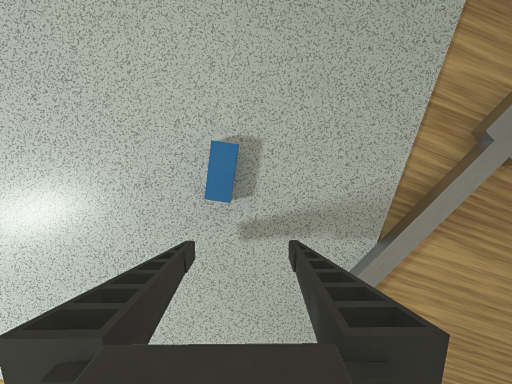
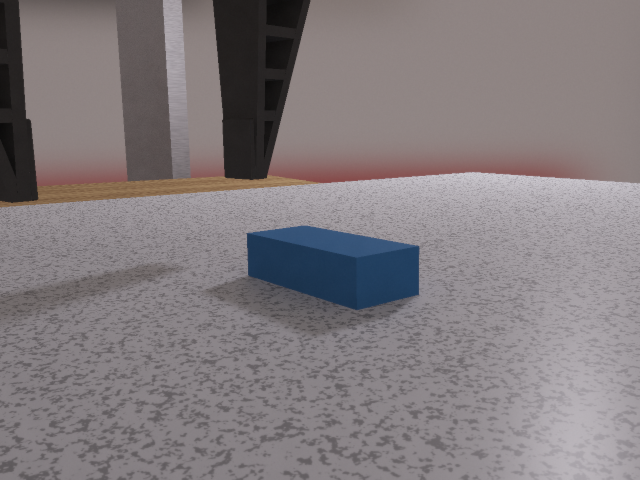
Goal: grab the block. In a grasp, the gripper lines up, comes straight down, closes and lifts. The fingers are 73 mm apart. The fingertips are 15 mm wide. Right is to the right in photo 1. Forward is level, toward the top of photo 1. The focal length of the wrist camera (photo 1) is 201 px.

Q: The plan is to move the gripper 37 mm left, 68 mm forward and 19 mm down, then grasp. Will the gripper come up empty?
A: No.

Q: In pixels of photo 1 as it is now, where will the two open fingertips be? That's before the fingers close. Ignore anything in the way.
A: [152, 161] and [241, 161]

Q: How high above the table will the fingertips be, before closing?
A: 6 mm

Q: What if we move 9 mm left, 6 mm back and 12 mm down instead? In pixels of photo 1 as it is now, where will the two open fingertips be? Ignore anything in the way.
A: [189, 250] and [275, 249]

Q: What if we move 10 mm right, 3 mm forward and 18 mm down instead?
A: [212, 237] and [295, 236]
